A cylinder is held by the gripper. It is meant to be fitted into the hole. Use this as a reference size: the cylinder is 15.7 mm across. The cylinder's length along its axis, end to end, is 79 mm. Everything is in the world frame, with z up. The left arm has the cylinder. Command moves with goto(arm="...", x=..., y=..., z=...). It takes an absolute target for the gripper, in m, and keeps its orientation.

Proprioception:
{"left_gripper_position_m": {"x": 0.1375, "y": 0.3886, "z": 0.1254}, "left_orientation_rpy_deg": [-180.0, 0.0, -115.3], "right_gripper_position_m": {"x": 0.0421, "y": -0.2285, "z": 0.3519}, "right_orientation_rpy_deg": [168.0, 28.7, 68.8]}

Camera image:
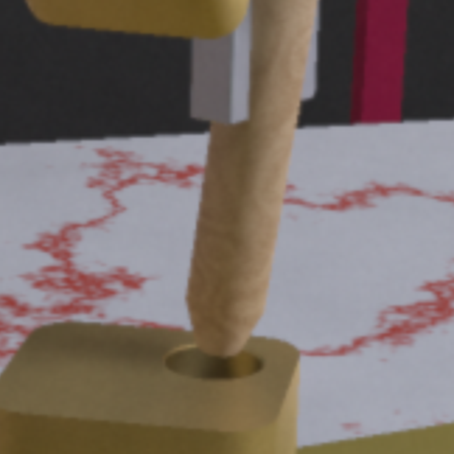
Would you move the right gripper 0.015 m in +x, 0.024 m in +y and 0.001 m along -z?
goto(arm="right", x=0.0571, y=-0.2045, z=0.3509)
